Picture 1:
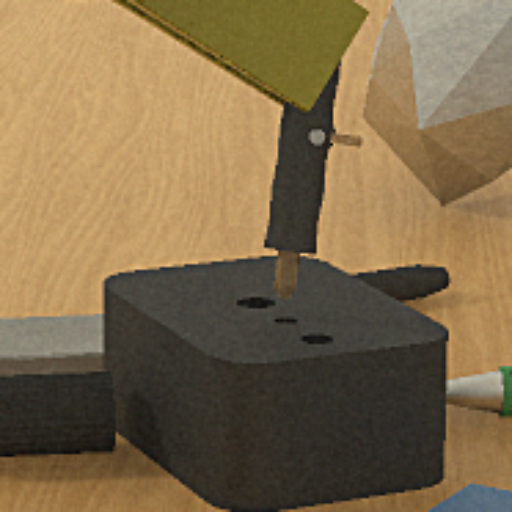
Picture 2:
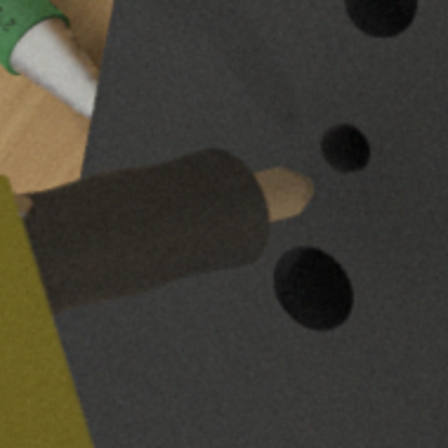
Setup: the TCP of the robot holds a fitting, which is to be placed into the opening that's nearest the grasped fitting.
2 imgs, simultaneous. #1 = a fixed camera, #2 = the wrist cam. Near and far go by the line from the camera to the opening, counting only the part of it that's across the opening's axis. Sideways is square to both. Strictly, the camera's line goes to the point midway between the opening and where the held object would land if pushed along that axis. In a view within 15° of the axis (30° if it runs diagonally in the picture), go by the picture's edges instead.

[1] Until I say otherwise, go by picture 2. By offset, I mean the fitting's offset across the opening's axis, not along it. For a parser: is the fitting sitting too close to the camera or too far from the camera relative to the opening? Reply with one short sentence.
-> It is too far from the camera.
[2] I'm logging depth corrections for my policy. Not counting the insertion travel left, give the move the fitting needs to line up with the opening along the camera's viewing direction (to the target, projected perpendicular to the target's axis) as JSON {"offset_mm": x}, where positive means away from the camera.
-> {"offset_mm": -3.0}
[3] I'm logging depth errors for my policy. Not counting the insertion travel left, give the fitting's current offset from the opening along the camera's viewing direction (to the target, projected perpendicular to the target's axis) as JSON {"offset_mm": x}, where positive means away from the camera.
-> {"offset_mm": 3.0}
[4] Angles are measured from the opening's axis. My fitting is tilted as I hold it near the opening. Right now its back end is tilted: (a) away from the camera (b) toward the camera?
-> a
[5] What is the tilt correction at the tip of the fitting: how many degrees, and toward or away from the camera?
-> 14° away from the camera
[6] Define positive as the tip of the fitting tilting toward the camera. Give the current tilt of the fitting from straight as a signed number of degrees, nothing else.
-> 14
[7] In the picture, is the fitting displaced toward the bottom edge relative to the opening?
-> Yes
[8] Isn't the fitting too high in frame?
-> No
